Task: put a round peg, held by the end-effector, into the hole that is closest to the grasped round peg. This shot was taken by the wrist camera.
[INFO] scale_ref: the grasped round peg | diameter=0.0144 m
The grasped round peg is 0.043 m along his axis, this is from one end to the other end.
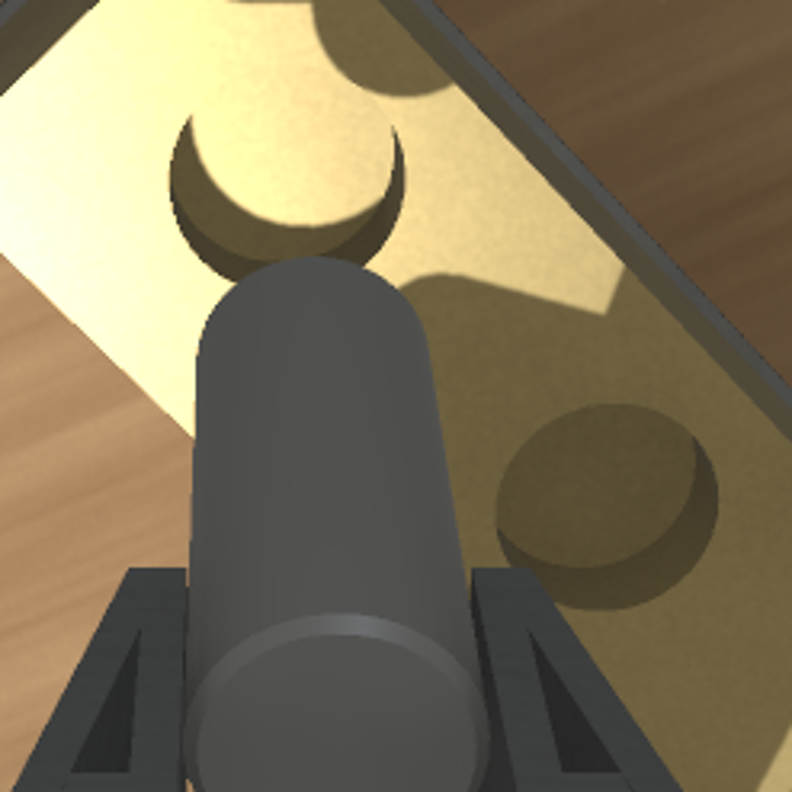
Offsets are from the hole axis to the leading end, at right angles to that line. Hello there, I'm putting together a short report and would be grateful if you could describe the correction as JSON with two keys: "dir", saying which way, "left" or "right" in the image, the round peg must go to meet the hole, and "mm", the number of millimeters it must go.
{"dir": "right", "mm": 0.9}
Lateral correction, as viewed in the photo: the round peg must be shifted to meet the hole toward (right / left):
Right
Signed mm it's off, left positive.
0.9 mm
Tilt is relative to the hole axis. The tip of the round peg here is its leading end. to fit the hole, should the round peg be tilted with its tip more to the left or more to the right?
left
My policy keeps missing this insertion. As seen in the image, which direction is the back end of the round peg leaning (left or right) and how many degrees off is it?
Left, 3 degrees
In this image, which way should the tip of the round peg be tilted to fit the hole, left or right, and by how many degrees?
Left, 3 degrees
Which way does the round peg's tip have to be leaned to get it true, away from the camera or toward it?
Away
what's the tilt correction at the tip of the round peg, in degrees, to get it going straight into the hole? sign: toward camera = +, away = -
-6°
